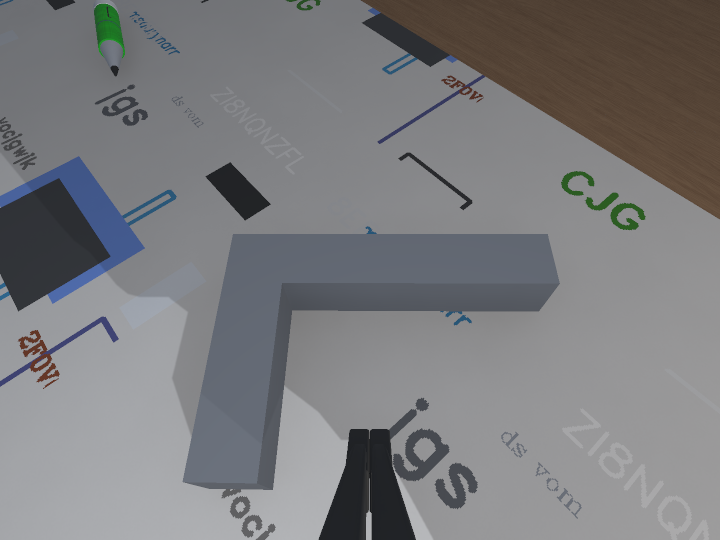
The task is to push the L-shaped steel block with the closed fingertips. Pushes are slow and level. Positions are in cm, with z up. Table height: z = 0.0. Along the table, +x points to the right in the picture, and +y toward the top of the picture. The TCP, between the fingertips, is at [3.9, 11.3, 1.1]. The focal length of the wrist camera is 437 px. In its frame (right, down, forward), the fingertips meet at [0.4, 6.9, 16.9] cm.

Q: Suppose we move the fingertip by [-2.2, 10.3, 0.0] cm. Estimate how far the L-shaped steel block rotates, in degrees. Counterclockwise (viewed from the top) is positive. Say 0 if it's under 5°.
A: 0

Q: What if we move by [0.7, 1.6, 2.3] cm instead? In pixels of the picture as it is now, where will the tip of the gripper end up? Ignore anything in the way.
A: [388, 389]

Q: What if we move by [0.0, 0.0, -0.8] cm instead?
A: [369, 449]
